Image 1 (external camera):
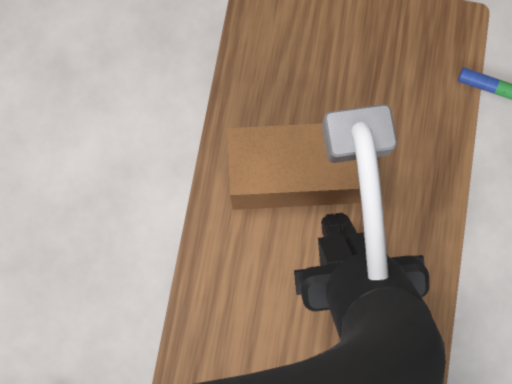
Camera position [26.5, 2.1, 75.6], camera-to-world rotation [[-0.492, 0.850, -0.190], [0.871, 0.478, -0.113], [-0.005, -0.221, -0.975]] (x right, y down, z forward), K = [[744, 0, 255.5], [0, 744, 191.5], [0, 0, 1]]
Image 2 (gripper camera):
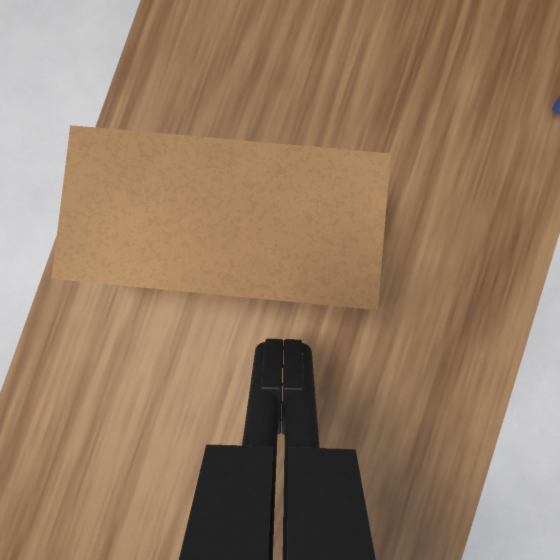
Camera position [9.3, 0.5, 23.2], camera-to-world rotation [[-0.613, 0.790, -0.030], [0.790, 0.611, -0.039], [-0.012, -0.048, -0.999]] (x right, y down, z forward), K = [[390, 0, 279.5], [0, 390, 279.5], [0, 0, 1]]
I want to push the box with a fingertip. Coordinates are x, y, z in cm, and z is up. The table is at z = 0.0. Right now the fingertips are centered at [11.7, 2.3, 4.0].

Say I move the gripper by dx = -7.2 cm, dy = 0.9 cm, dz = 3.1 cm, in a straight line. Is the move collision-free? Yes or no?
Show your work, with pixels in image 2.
Path of the gripper's tip: [283, 360] to [405, 246]
Height above the table: 4.0 cm to 7.1 cm
After 2.5 cm, a finger hits the box at [336, 305].
Answer: No

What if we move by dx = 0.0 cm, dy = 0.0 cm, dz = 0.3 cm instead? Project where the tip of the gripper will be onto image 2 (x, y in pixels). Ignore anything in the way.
[283, 361]

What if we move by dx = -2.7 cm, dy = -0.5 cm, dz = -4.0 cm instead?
[305, 308]
